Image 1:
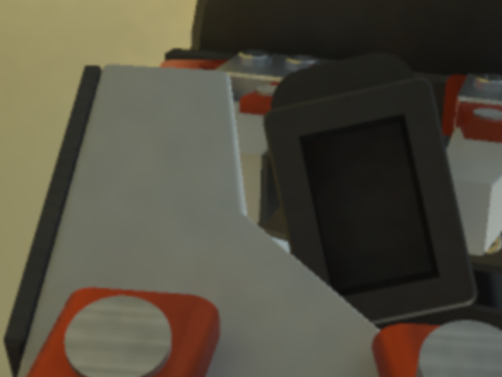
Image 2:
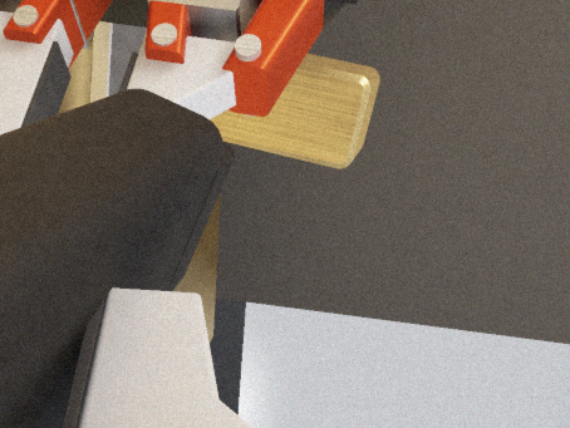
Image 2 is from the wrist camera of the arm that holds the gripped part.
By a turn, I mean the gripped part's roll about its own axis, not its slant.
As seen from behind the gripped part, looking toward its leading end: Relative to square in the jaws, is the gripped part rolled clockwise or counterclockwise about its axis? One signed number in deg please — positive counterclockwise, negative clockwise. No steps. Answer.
-20
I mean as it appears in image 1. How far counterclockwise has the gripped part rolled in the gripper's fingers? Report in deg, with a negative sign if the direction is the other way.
20
